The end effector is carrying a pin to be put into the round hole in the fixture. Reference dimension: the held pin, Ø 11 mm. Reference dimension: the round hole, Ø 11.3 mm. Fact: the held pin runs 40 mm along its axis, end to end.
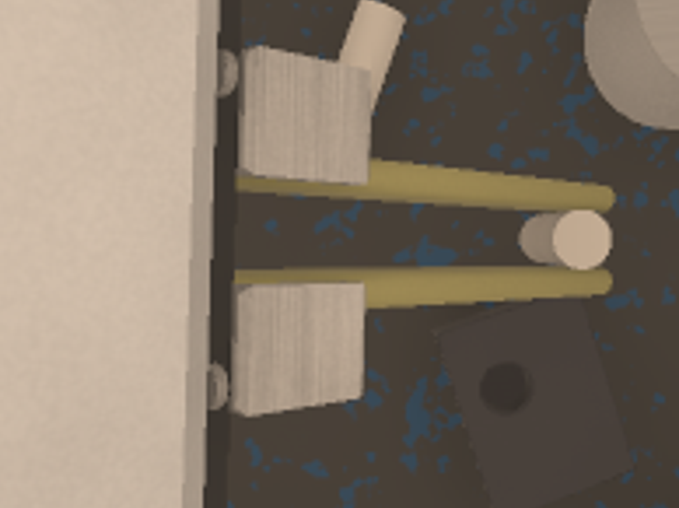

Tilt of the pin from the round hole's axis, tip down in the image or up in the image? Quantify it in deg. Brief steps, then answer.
Tip at (543, 238)
30 mm back along its center line: (571, 239)
If it were straight, that would be at (571, 239)
The difference has a component of 0.3 px up in the image
At about 5.13 px/mm, that's 0.3 / 5.13 = 0.1 mm
Its tail end leans asin(0.1 / 30) = 0° that way
Answer: 0°
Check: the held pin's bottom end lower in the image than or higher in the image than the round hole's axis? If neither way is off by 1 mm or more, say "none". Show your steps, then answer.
Tip at (543, 238), round hole at (507, 388)
Gap along the axis ≈ 3.5 mm
Pushed straight in, it lands at (540, 238)
Its miss has a component of 149.5 px up in the image
Scale that way ≈ 4.29 px/mm
Offset = 149.5 / 4.29 = 34.8 mm
Answer: Higher
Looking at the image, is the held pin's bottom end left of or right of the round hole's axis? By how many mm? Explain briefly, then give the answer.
Tip at (543, 238), round hole at (507, 388)
Gap along the axis ≈ 3.5 mm
Pushed straight in, it lands at (540, 238)
Its miss has a component of 33.8 px right
Scale that way ≈ 4.24 px/mm
Offset = 33.8 / 4.24 = 8.0 mm
Answer: Right, 8.0 mm
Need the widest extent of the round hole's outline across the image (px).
49 px
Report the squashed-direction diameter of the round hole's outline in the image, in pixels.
47 px
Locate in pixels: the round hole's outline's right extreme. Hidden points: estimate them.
(530, 387)
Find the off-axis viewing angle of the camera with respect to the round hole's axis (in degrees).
13°
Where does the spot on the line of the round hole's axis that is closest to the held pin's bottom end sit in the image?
(509, 391)
